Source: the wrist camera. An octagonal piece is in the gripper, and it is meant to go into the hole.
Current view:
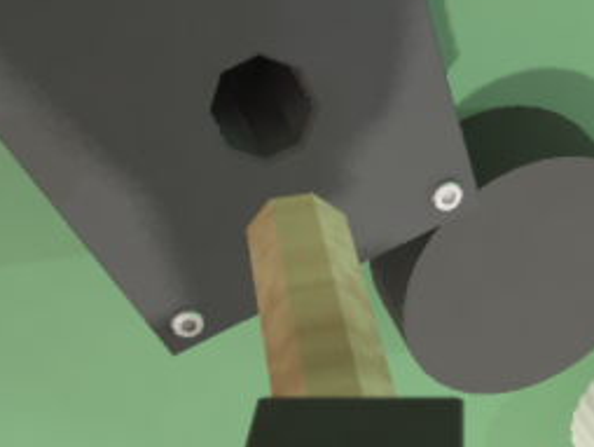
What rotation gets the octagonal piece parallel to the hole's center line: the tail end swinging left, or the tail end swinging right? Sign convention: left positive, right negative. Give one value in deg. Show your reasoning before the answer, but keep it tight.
Tip at [298, 237]
20 mm back along its center line: [322, 343]
If it were straight, that would be at [347, 335]
The difference has a component of 26.6 px left
At about 9.13 px/mm, that's 26.6 / 9.13 = 2.9 mm
Its tail end leans asin(2.9 / 20) = 8° that way, so its tip points right
Final answer: -8
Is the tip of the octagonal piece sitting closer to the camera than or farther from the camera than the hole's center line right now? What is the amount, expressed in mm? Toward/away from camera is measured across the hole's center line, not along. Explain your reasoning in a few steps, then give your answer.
Tip at [298, 237], hole at [263, 111]
Gap along the axis ≈ 24.2 mm
Pushed straight in, it lands at [253, 146]
Its miss has a component of 26.7 px farther from the camera
Scale that way ≈ 7.03 px/mm
Offset = 26.7 / 7.03 = 3.8 mm
Final answer: Farther, 3.8 mm
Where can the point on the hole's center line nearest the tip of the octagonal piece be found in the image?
[312, 200]
